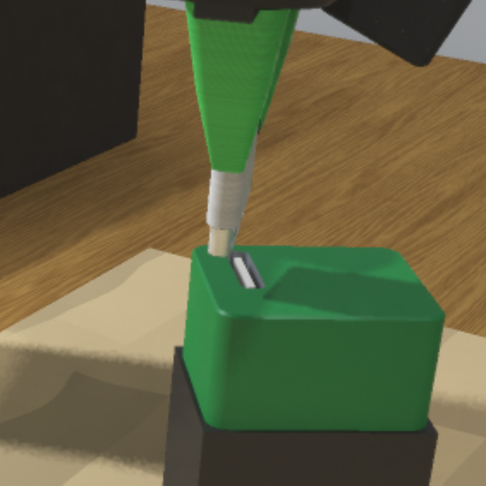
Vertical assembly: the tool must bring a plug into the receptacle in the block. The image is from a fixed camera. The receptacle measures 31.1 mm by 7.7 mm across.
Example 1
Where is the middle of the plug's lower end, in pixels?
[225, 233]

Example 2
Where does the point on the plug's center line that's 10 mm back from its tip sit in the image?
[229, 204]

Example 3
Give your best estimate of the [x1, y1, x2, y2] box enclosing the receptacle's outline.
[225, 251, 264, 288]

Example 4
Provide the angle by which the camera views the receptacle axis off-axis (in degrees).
68

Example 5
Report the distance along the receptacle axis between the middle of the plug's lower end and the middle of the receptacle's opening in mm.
14.0 mm

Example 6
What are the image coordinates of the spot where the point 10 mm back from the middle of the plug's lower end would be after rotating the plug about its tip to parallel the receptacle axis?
[229, 202]

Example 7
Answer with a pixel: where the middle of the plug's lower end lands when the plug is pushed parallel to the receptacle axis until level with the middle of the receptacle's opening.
[221, 275]

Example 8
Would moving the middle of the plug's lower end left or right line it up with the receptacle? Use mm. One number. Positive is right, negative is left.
7.0

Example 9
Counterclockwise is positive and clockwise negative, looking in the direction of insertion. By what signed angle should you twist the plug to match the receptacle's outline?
+18°

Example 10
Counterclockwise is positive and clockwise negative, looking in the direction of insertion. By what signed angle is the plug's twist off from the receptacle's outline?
-18°

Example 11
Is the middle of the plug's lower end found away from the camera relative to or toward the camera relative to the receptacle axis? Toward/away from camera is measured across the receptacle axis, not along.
Toward

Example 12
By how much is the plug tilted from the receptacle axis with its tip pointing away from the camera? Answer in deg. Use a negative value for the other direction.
8
